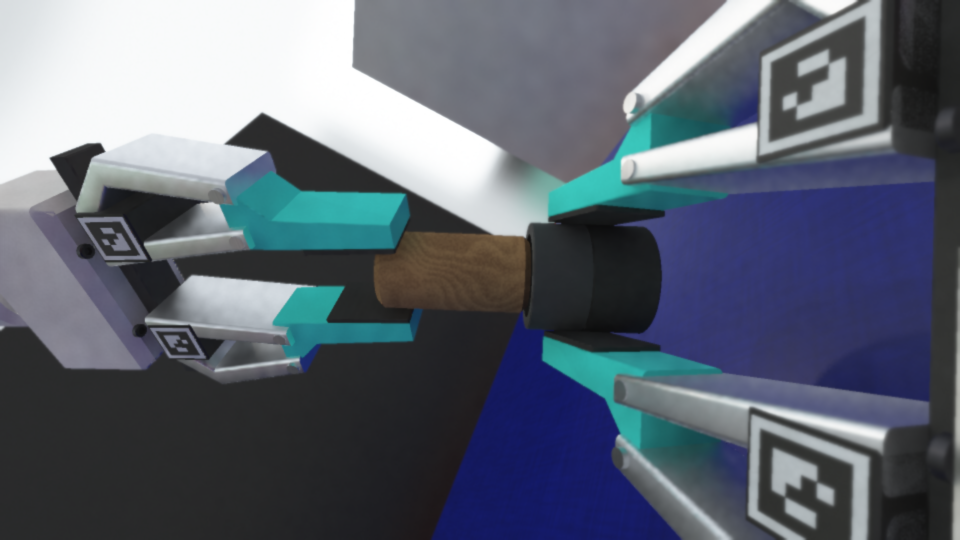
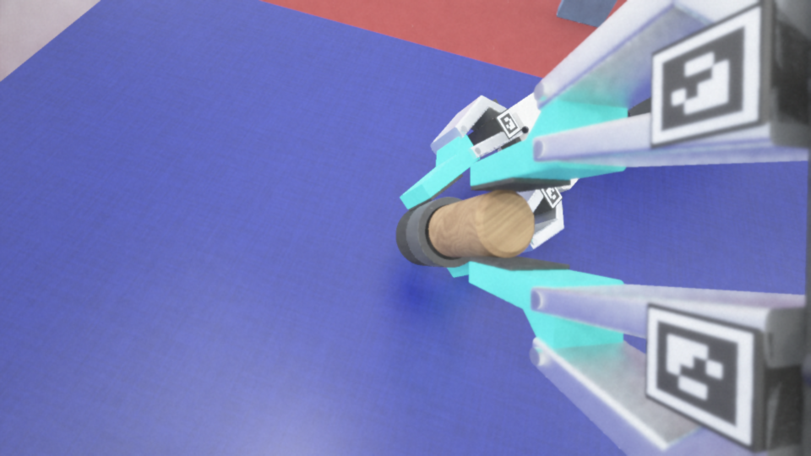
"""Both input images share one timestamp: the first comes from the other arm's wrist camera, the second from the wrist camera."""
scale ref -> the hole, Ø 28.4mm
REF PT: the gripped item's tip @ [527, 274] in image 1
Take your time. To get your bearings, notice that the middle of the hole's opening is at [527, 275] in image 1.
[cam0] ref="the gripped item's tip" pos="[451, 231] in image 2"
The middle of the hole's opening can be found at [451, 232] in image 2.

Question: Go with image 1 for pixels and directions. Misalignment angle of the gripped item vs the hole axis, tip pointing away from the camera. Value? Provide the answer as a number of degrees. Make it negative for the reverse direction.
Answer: 0
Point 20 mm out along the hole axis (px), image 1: [468, 273]
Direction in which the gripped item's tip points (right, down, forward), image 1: [1.00, 0.04, -0.02]
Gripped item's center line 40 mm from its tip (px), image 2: [494, 224]
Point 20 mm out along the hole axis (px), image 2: [470, 229]
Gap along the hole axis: 0.1 mm
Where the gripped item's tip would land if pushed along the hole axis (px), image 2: [451, 231]
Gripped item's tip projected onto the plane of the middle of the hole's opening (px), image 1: [527, 274]
